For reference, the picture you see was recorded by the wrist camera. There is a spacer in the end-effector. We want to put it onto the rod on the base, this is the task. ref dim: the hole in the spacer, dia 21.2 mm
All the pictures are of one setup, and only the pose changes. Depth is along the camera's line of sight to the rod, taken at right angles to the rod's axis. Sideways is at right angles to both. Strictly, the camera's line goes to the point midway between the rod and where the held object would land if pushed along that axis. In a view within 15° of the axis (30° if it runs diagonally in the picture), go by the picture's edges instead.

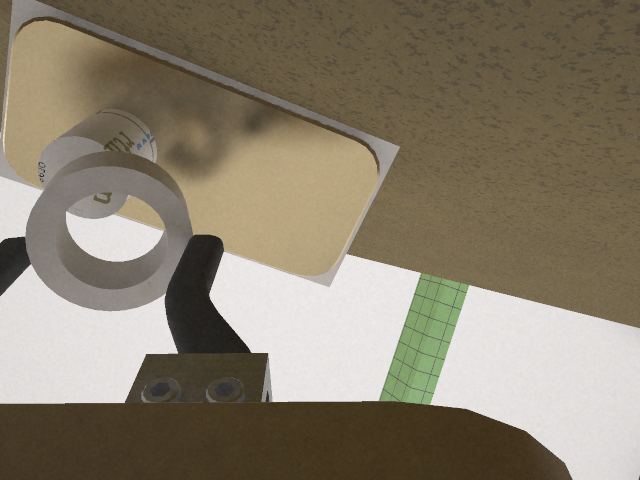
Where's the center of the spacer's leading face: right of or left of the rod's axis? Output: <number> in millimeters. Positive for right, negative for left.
+11.1

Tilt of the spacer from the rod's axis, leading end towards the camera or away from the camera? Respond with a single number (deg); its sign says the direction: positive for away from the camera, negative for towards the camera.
+18

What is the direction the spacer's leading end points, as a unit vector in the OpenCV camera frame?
[-0.30, -0.36, 0.88]

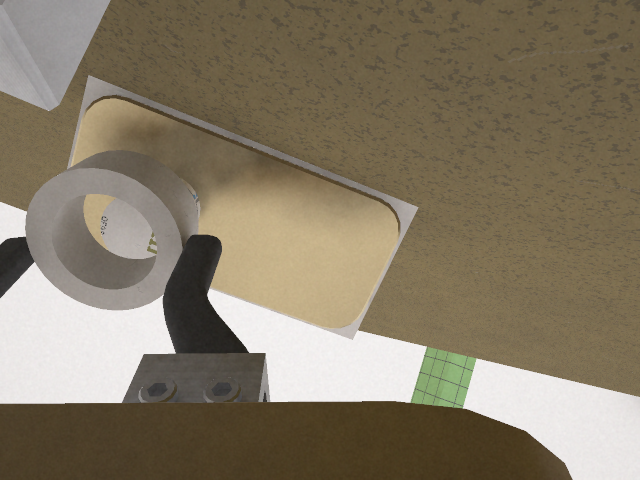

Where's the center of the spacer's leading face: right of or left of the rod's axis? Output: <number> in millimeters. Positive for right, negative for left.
+3.1

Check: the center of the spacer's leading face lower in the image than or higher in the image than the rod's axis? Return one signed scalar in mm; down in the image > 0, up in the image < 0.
-8.1

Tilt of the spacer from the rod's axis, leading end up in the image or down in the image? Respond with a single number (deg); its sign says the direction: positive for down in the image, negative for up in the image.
-3

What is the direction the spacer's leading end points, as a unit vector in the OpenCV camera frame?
[0.01, -0.40, 0.92]

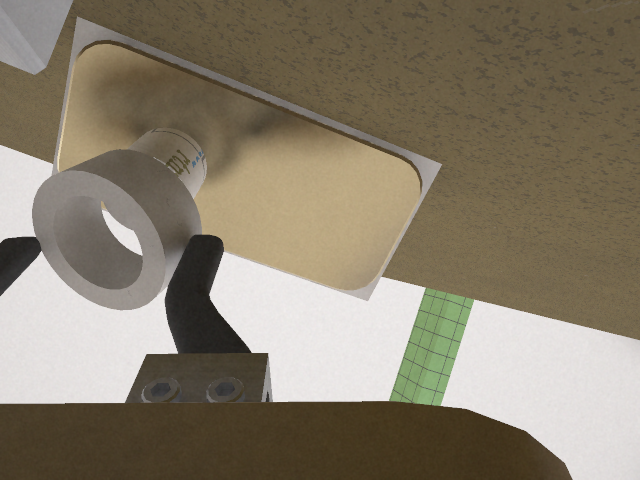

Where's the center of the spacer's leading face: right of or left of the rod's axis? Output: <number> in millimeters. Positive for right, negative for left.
+2.3

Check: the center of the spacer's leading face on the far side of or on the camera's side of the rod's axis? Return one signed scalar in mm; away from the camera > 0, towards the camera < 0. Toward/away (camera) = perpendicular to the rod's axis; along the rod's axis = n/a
+0.8

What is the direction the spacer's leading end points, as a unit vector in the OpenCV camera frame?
[0.30, -0.43, 0.85]

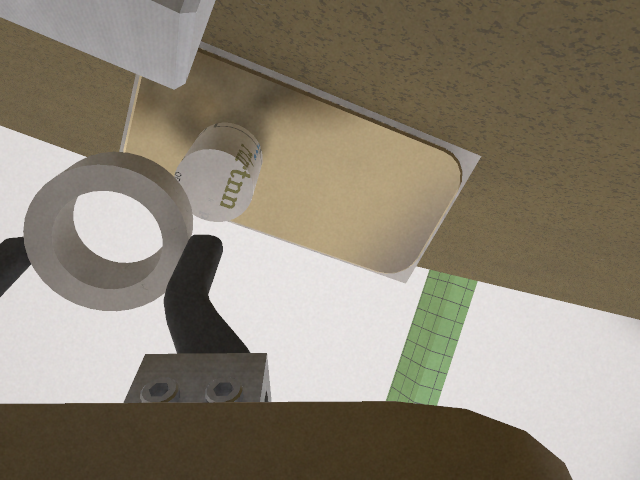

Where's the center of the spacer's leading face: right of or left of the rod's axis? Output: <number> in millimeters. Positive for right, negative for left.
-14.1

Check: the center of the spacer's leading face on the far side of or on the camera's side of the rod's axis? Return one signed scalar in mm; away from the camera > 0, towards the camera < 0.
+10.4

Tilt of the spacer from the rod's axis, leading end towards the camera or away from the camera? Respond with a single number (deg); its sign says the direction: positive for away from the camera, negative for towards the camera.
+14

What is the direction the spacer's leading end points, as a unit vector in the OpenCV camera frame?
[-0.16, -0.34, 0.93]

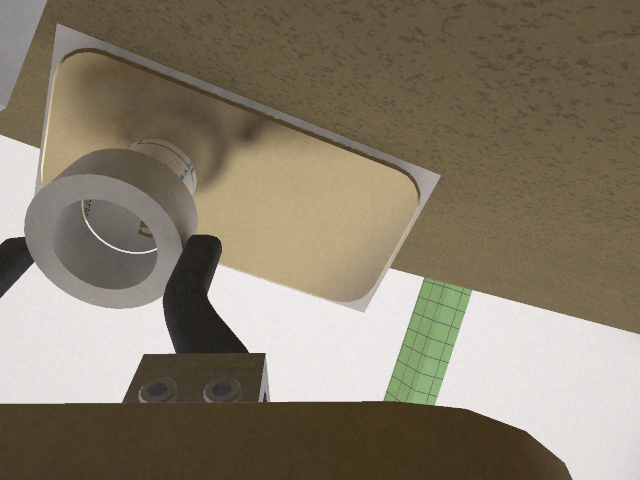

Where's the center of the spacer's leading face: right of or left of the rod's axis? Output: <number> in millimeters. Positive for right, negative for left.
0.0

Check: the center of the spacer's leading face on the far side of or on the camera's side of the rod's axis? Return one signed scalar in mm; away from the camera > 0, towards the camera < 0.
0.0

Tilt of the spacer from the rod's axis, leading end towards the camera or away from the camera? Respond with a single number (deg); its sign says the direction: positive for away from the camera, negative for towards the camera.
0

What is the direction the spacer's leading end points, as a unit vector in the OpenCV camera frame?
[0.01, -0.49, 0.87]

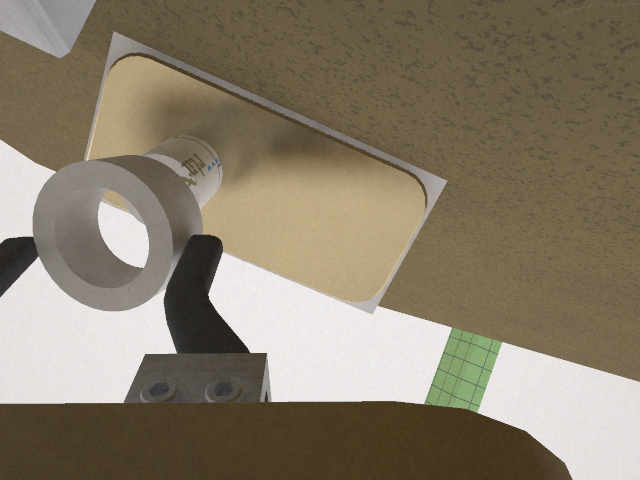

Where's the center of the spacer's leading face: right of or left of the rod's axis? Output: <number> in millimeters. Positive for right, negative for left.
+0.4

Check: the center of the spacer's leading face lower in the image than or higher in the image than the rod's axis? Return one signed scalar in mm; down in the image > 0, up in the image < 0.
+2.5

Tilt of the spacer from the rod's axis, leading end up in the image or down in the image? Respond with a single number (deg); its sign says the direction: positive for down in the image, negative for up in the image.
+9

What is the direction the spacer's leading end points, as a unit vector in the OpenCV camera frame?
[0.19, -0.24, 0.95]

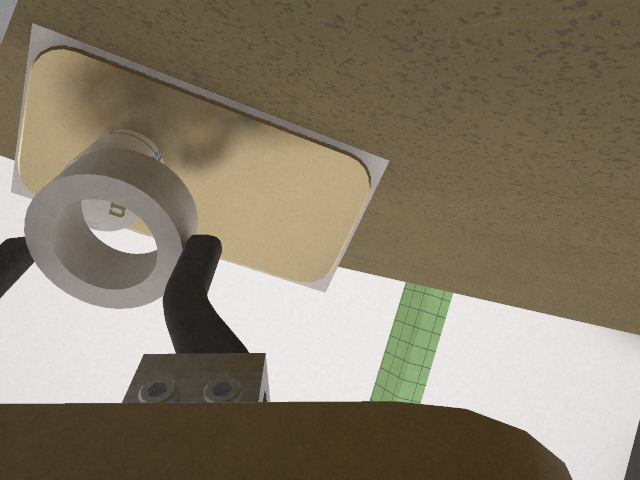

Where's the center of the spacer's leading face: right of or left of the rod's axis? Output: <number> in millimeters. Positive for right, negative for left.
+10.8

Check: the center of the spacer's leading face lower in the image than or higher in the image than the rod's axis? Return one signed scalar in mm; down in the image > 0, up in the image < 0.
-0.4

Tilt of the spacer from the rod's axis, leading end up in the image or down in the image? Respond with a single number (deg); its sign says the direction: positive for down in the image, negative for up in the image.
-1

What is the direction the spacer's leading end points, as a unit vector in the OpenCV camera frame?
[0.01, -0.49, 0.87]

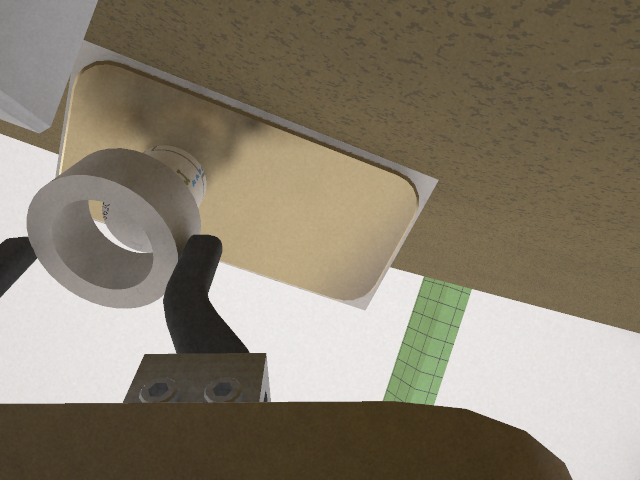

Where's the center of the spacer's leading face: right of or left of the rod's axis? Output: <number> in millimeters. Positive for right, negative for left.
-2.5

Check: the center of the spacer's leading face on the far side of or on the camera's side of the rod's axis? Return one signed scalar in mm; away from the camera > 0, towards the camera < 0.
-3.3

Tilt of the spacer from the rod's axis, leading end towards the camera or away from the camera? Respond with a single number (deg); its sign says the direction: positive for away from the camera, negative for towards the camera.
-5

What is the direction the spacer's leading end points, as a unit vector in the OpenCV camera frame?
[0.12, -0.51, 0.85]
